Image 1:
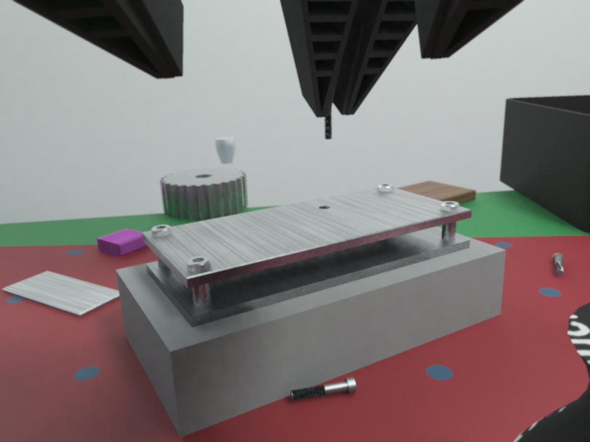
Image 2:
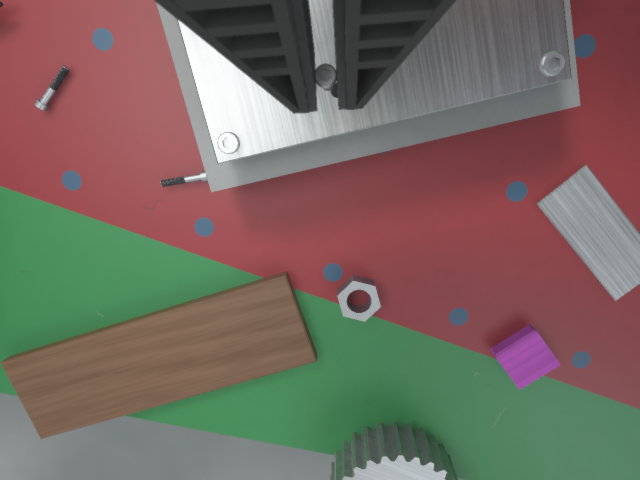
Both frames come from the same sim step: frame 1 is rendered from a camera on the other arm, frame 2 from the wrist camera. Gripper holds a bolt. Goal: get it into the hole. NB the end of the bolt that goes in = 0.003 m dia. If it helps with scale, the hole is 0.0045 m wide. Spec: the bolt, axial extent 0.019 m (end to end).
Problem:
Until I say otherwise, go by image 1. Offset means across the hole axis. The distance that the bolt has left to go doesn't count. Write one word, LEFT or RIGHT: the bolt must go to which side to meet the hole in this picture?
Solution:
LEFT
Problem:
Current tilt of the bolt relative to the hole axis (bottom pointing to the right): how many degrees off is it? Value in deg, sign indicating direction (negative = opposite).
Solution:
0
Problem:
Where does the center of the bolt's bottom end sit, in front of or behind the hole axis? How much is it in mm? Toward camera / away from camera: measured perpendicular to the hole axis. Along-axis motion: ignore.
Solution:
Behind, 1.7 mm
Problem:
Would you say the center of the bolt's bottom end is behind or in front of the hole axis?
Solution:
Behind
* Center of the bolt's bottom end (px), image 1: [328, 139]
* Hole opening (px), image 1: [324, 207]
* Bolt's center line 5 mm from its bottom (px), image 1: [328, 125]
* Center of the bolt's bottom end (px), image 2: [327, 84]
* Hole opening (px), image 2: [338, 90]
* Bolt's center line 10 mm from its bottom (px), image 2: [326, 80]
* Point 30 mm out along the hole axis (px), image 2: [338, 79]
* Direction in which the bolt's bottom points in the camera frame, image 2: [0.04, -0.23, 0.97]
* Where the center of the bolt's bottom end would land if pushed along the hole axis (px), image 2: [329, 93]
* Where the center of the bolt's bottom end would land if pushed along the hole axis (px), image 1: [329, 206]
